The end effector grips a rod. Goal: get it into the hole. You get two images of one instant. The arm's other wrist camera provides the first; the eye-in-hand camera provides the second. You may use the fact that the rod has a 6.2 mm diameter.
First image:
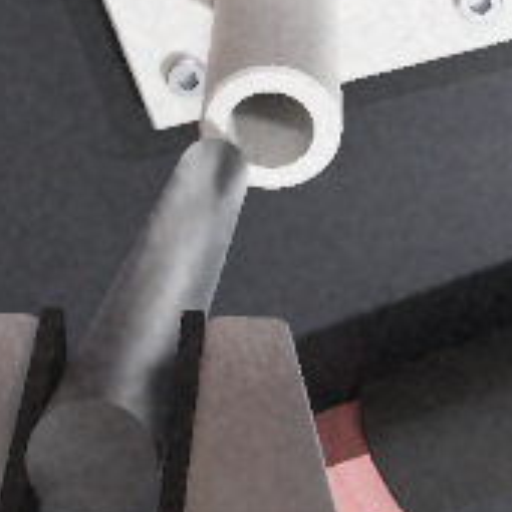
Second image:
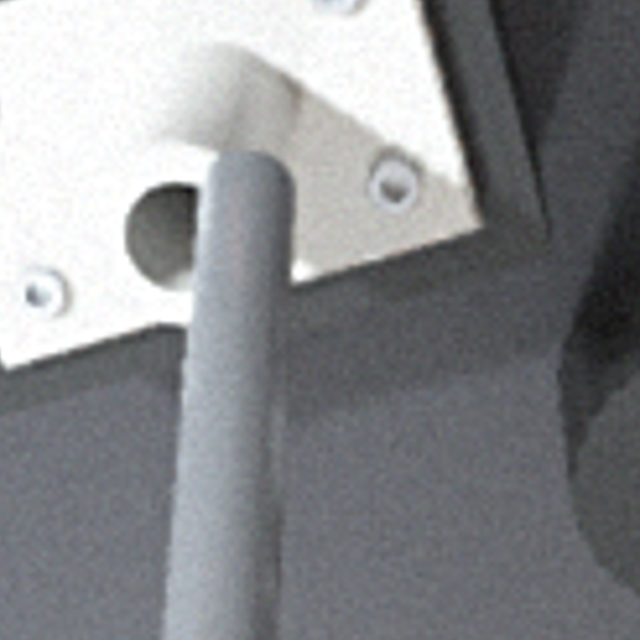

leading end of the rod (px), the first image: (213, 173)
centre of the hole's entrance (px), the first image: (270, 130)
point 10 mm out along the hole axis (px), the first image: (266, 194)
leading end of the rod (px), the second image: (248, 190)
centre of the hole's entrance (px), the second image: (179, 238)
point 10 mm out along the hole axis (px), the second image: (162, 290)
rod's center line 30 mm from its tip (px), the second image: (226, 539)
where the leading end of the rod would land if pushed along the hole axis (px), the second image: (250, 184)
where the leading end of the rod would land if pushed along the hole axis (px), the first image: (214, 165)

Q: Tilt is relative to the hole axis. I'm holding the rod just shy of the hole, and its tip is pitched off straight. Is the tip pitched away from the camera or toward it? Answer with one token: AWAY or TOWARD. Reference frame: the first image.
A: AWAY

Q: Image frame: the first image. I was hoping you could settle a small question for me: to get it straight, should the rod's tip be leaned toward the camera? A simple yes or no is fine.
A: Yes

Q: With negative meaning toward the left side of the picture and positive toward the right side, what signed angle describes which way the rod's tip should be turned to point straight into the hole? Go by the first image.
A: -3°

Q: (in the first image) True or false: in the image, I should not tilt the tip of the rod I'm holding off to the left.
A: False

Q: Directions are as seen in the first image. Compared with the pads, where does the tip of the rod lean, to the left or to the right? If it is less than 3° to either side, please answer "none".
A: none

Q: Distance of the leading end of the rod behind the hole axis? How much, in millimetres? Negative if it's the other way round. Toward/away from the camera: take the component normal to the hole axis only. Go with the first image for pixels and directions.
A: 3.9

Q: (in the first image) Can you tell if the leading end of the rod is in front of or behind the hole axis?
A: behind

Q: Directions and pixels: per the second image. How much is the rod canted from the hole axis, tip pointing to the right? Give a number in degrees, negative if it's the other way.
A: -8
